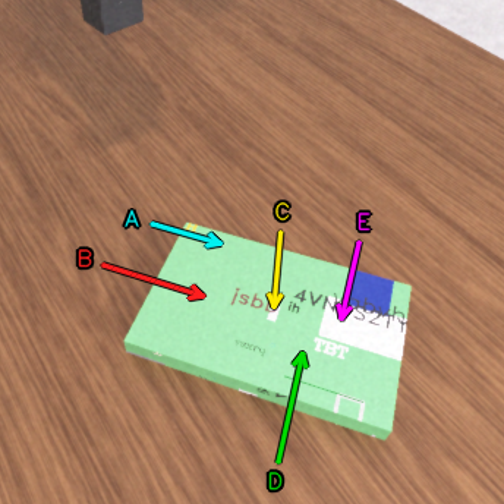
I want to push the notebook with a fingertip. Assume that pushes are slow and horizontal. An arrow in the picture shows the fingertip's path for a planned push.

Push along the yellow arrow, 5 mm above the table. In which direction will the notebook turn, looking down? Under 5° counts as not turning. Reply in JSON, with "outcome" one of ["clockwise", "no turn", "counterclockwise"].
{"outcome": "no turn"}
